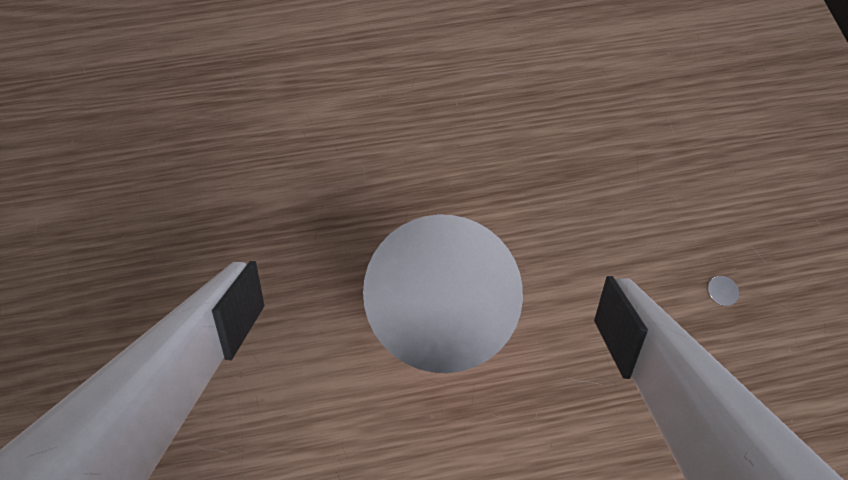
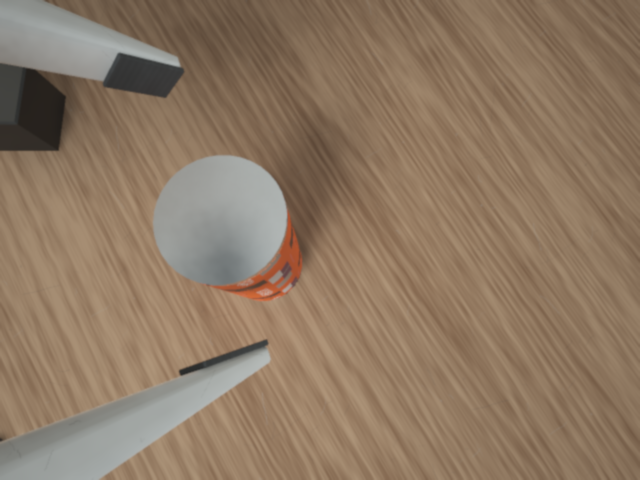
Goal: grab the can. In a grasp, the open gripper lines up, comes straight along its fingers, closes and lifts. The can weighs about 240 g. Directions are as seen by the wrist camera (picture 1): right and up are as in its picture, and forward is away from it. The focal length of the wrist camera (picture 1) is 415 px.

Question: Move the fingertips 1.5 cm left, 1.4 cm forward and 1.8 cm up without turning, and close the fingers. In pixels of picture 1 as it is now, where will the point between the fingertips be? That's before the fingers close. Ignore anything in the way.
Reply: (386, 236)

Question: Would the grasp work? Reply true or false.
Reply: true

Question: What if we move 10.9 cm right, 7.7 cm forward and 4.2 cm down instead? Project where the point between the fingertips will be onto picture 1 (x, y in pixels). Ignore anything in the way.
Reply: (641, 354)

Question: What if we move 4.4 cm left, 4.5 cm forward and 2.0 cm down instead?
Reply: (327, 324)
